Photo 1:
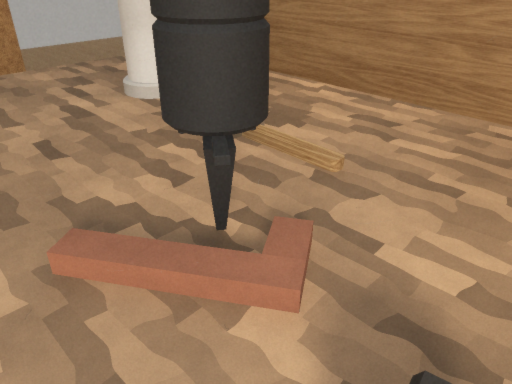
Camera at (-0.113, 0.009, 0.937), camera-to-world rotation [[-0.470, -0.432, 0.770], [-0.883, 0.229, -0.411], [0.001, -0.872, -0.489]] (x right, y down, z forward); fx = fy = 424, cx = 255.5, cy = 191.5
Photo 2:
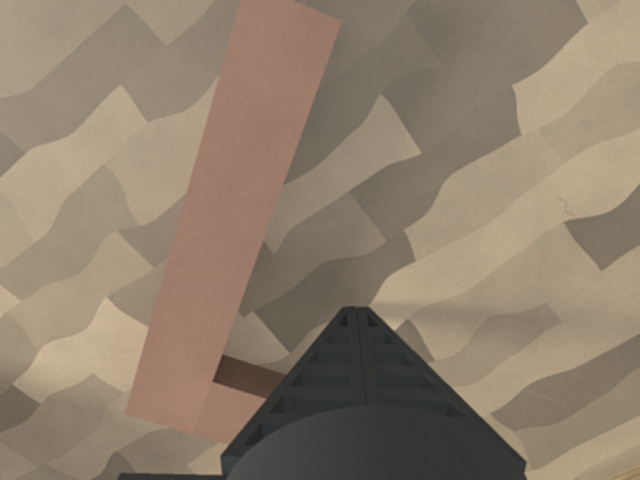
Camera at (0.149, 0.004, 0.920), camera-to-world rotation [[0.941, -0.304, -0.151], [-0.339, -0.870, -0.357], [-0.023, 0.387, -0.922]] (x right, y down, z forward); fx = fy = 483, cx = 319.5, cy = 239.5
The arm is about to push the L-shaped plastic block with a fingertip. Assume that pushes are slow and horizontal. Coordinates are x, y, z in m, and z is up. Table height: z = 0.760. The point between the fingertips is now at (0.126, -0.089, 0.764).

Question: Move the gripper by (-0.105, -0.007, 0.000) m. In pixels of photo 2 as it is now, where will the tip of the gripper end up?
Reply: (118, 399)

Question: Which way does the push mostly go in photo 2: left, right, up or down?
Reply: left

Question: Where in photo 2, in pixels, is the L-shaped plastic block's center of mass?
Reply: (229, 283)

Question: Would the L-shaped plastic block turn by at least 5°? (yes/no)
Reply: yes

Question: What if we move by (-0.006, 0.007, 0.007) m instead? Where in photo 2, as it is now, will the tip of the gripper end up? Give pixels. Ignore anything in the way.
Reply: (334, 314)
